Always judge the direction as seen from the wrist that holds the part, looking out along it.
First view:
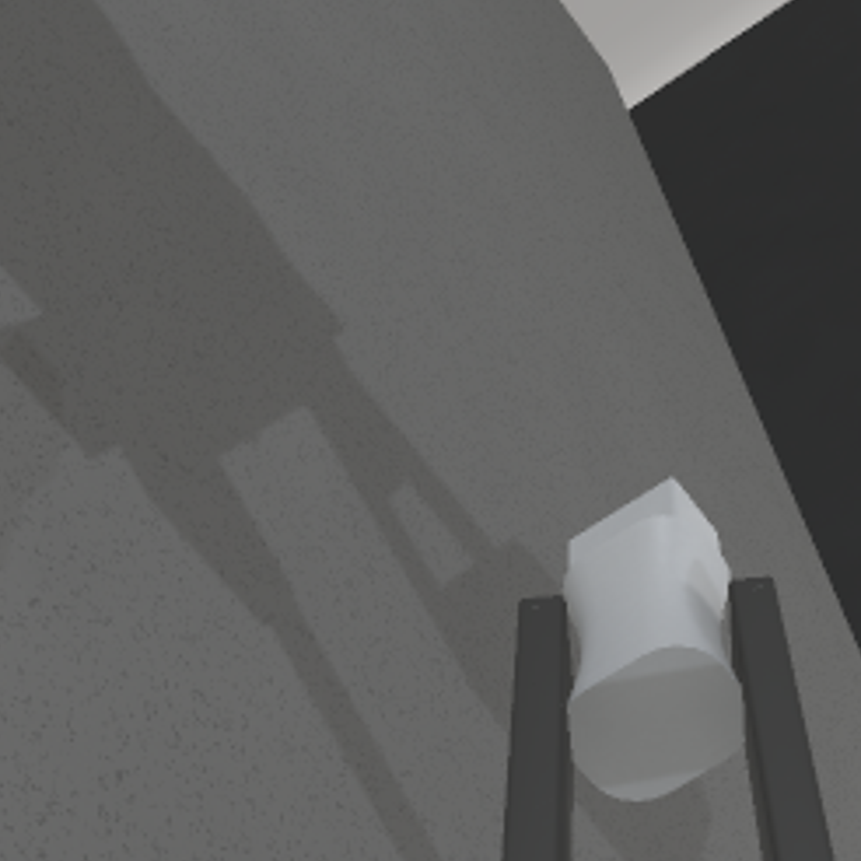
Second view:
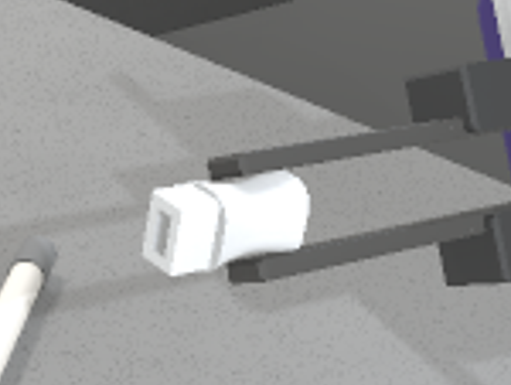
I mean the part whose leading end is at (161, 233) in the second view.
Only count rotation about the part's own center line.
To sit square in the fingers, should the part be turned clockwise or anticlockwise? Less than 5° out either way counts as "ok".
Clockwise
